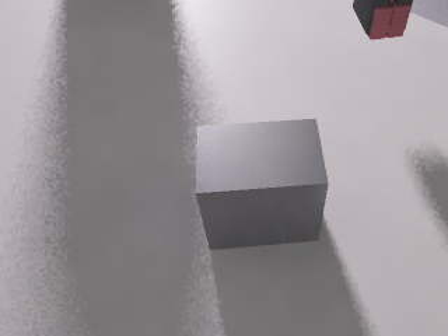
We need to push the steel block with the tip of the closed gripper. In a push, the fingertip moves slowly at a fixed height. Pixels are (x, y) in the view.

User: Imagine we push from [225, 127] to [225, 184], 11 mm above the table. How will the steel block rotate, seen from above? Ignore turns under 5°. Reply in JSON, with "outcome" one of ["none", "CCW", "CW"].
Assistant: {"outcome": "CCW"}
